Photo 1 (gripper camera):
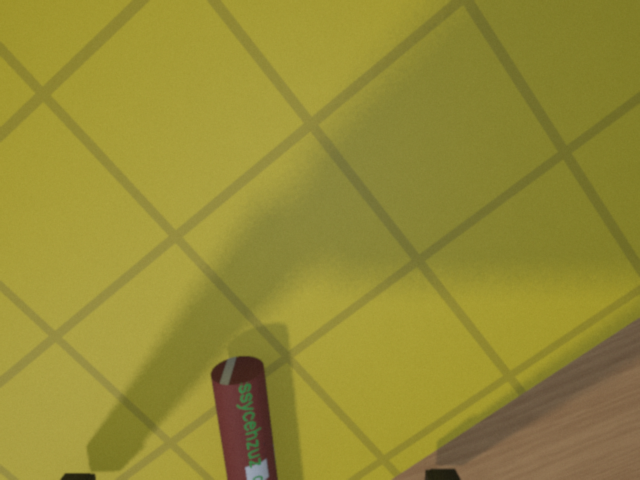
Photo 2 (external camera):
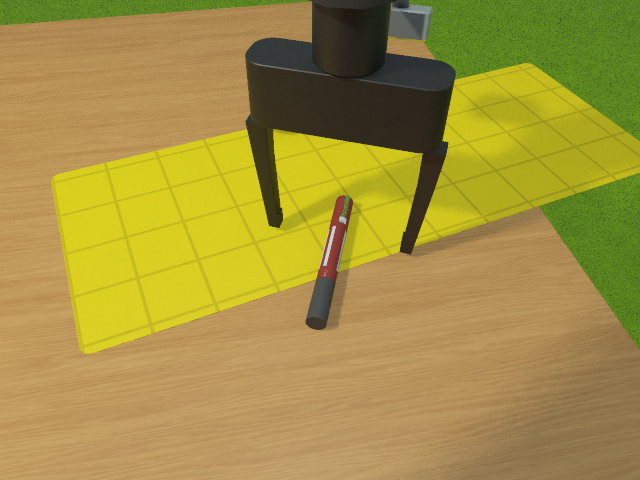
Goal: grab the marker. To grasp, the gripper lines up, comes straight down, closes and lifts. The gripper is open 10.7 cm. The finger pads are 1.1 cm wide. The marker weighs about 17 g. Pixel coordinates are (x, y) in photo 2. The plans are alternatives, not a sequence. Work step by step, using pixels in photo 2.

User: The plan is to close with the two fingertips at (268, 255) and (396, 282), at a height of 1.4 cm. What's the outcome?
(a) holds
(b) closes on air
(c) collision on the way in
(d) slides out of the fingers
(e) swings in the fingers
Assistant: Way in: clear.
The fingers overlap it by 0.2 cm from their tips.
They meet a corner or a slope.
That's too steep for friction to hold.
Answer: d

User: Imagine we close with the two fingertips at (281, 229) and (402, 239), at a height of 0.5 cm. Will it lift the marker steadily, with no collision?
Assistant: Way in: clear.
The fingers overlap it by 1.1 cm from their tips.
Width at the pads: 1.6 cm
Once gripped, the pads press on it about 5° from head-on.
Weight: about 17 g
Center of mass: (331, 256), 3.1 cm horizontally from the middle of where it's gripped
The pads can hold that.
Answer: Yes

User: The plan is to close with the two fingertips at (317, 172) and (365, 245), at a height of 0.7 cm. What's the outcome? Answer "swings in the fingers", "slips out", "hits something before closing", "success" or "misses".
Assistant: Way in: clear.
The fingers overlap it by 0.9 cm from their tips.
They meet a corner or a slope.
That's too steep for friction to hold.
Answer: slips out

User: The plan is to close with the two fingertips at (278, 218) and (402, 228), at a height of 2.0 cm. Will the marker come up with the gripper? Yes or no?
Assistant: Way in: clear.
Between the pads: nothing. They close 0.4 cm short of it.
Answer: No

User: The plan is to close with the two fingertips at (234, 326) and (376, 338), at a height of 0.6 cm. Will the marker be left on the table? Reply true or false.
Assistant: Way in: clear.
Between the pads: nothing. They close 0.1 cm to the side of it.
Answer: true
